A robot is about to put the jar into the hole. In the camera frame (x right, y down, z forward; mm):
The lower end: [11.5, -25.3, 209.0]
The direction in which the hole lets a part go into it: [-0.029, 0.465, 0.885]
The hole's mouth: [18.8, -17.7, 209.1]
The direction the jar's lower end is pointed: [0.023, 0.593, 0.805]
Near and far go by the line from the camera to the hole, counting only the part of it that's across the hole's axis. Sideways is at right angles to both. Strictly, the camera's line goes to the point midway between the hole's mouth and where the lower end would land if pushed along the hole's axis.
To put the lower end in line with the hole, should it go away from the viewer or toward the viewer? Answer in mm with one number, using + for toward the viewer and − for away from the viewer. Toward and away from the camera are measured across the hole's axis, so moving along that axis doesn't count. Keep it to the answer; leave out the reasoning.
5
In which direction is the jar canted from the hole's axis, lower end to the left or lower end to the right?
Right
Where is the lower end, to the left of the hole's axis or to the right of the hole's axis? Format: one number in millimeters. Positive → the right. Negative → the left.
-8
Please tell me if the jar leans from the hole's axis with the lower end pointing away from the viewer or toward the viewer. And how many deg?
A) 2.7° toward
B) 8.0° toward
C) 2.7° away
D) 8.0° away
B
